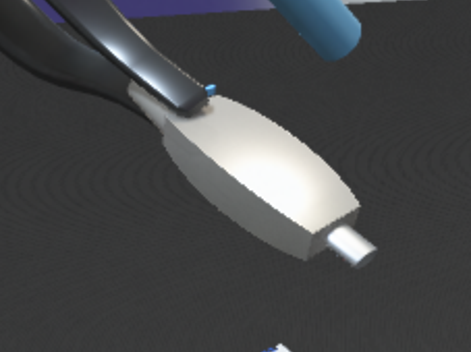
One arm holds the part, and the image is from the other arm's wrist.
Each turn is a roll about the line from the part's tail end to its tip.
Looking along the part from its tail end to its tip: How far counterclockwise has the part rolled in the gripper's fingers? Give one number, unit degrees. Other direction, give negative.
21

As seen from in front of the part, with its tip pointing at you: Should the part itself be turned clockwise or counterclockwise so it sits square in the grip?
Counterclockwise
